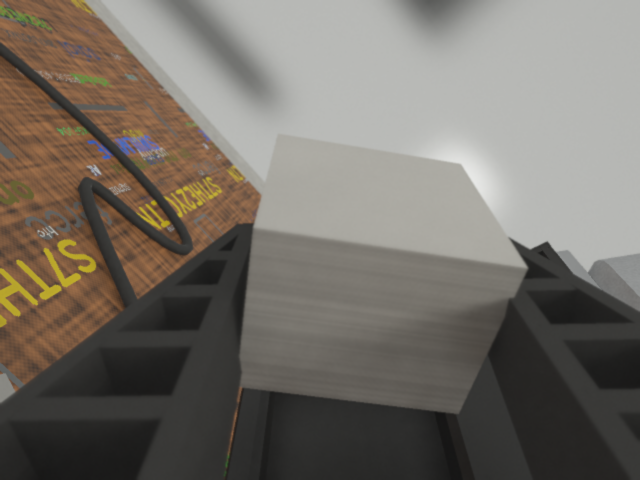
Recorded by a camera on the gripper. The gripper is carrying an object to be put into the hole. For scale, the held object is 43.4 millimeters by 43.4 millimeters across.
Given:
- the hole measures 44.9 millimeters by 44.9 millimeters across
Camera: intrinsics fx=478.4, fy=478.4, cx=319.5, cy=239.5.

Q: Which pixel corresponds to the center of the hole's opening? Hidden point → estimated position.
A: [355, 407]
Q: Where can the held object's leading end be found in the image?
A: [345, 324]
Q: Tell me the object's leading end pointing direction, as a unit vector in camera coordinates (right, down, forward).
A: [-0.16, 0.84, 0.51]
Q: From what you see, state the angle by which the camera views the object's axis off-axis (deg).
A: 50
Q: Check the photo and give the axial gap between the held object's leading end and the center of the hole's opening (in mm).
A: 24.3
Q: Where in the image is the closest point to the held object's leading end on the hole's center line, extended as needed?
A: [356, 332]
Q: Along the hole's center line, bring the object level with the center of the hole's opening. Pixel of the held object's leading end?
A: [345, 398]
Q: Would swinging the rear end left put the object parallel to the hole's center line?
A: Yes
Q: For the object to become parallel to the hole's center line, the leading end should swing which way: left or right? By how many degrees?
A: 11° right
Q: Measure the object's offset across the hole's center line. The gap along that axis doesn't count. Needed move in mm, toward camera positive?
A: 2.6 mm
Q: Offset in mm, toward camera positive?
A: -2.6 mm
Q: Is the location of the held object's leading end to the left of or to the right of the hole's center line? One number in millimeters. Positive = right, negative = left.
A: -2.6
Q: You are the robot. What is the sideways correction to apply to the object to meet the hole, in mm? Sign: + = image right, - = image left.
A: +2.6 mm
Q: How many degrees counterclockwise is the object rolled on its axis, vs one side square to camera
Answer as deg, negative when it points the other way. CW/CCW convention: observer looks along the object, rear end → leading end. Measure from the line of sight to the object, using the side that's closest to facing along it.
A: +11
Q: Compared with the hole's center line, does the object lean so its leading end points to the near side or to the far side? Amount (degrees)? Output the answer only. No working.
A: 1° to the far side
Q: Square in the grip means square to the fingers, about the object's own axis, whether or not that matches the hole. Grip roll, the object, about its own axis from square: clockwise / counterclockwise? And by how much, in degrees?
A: 0°
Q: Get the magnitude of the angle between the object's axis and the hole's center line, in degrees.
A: 11
